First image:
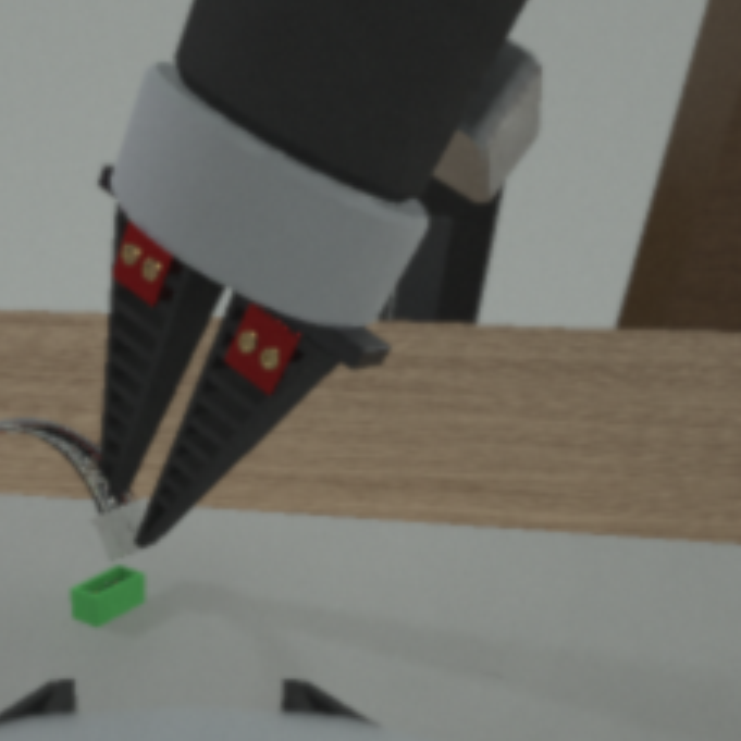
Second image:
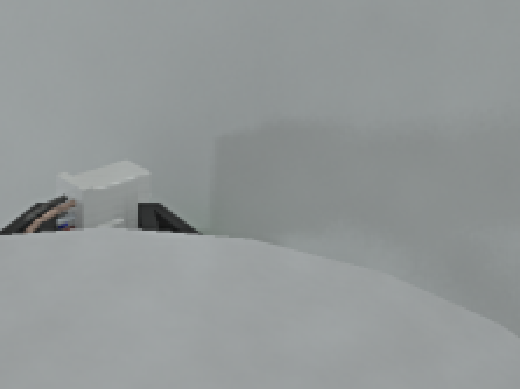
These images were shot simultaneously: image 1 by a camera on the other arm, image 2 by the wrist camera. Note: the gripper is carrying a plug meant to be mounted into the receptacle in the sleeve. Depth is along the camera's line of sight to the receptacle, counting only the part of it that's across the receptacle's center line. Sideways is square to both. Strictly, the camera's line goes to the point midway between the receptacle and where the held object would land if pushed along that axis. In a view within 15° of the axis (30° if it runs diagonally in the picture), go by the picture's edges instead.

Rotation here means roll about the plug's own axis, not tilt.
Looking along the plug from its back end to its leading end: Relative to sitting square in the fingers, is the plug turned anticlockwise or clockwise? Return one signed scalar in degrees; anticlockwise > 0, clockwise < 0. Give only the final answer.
-0.8
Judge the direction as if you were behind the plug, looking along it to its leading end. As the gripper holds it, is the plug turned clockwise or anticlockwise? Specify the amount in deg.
Clockwise, 0.8°
